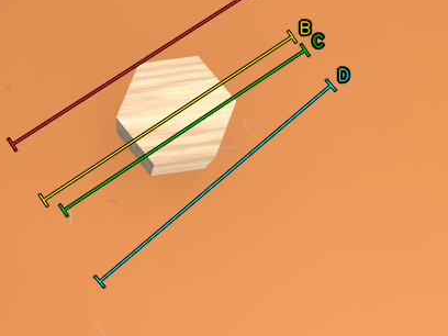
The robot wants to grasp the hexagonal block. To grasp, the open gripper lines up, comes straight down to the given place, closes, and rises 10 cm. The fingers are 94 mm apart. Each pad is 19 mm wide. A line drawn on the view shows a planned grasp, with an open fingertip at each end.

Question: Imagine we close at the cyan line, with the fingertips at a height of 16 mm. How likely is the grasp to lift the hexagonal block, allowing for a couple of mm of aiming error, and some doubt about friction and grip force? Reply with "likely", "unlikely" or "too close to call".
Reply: unlikely
